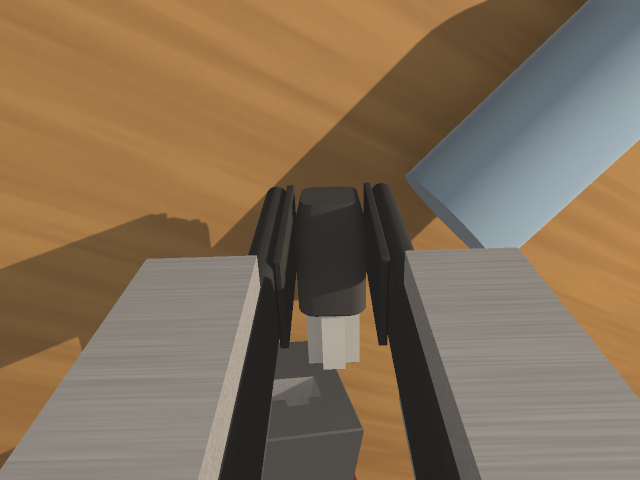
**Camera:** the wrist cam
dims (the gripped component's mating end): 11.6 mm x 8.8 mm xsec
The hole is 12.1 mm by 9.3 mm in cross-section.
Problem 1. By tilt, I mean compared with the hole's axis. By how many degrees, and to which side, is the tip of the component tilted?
9.2° to the right

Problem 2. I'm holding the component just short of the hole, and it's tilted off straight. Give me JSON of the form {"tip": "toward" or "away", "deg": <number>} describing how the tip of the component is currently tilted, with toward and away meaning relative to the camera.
{"tip": "away", "deg": 2.9}

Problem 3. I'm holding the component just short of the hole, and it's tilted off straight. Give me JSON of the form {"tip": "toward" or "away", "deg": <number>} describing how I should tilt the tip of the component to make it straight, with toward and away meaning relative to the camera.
{"tip": "toward", "deg": 2.9}

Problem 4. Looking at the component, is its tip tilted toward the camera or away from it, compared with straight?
away

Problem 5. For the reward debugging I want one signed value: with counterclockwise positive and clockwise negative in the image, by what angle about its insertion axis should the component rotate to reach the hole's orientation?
15.7°

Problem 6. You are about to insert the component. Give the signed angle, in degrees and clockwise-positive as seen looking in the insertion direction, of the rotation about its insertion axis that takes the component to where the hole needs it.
-15.7°

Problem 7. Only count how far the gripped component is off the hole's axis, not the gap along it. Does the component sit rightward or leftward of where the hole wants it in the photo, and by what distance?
Rightward, 8.3 mm

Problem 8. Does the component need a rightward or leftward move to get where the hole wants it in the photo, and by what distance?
Leftward, 8.3 mm

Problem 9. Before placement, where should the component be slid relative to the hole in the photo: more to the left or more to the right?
It should be slid more to the left.

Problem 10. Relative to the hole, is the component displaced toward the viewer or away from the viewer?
Away from the viewer

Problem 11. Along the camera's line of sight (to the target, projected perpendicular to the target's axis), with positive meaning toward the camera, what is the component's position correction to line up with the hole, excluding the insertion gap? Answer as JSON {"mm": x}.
{"mm": 2.2}
